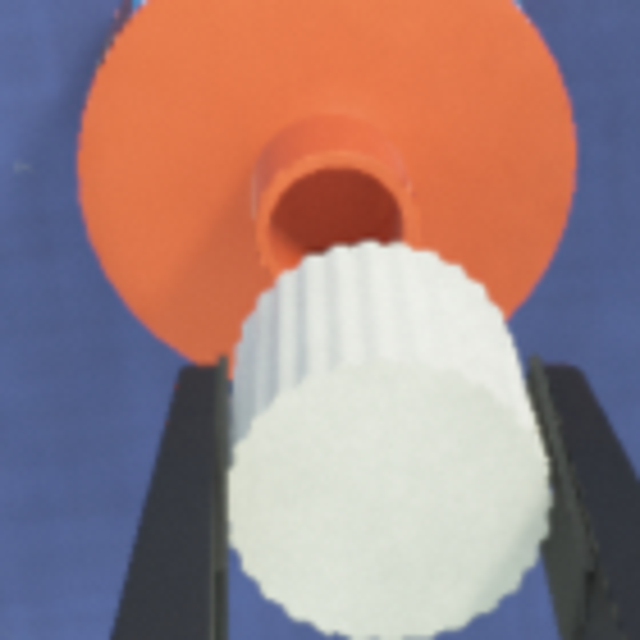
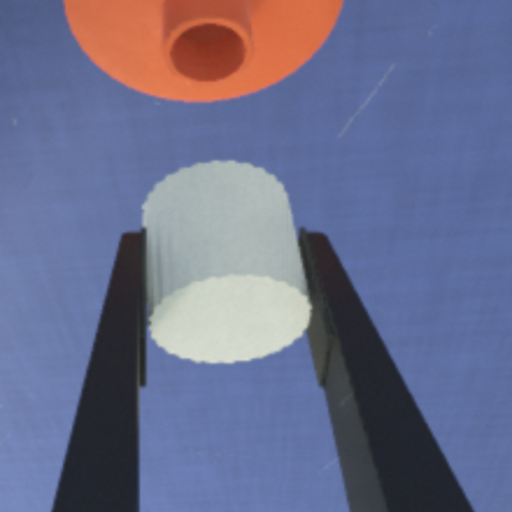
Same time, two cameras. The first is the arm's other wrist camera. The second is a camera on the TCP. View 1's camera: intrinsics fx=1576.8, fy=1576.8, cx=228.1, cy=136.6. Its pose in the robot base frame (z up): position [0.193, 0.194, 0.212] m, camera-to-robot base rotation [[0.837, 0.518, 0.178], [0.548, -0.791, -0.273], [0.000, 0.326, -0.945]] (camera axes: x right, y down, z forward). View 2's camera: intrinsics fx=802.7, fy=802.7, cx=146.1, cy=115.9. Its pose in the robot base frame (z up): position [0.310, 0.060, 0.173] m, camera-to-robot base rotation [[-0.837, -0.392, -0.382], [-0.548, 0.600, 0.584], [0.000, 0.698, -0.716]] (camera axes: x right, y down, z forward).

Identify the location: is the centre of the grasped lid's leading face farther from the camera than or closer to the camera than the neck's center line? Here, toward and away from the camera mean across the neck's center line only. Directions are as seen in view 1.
closer
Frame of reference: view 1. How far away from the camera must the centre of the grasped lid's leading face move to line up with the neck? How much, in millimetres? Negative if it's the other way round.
2
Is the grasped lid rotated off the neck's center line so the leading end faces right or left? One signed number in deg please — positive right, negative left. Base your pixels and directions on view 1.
2.2
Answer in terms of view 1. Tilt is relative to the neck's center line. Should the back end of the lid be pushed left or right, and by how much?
Right, 2.2°
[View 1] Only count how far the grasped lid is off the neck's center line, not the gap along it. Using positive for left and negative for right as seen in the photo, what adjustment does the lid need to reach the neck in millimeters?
+1 mm
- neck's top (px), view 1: x=336, y=230
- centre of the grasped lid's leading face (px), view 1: x=373, y=371
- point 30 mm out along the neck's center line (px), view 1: x=356, y=348
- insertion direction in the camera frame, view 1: [0.00, -0.33, 0.95]
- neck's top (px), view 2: x=208, y=53
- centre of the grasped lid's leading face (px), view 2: x=215, y=209
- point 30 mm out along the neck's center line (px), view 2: x=217, y=160
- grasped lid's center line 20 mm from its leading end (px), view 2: x=228, y=309
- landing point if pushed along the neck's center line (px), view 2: x=203, y=62
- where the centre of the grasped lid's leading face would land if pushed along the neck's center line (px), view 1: x=343, y=210
